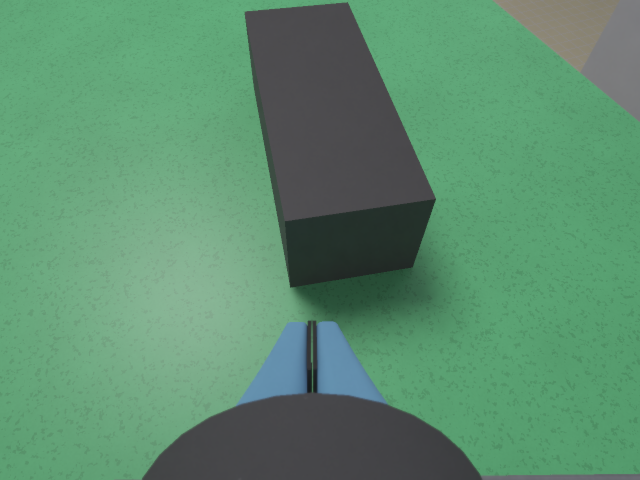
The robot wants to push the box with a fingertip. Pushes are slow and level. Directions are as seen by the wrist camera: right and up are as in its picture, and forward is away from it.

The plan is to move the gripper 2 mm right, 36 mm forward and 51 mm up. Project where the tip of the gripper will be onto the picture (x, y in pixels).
(320, 183)

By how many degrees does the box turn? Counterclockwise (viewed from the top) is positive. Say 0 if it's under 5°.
0

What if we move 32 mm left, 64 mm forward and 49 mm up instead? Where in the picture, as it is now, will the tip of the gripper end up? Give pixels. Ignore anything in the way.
(242, 196)

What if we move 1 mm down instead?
(312, 338)

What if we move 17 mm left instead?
(255, 334)

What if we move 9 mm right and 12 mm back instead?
(342, 343)

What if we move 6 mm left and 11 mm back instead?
(289, 342)
